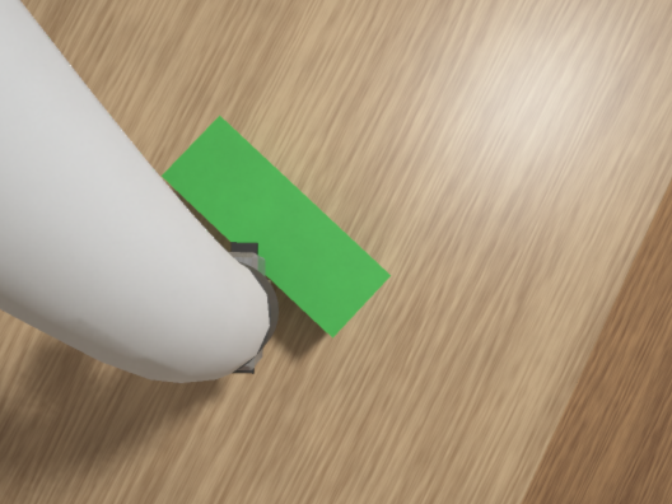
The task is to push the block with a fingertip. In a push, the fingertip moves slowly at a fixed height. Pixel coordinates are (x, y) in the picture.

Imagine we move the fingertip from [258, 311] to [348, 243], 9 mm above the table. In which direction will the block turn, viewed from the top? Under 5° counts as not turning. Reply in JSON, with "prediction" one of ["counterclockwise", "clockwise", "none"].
{"prediction": "counterclockwise"}
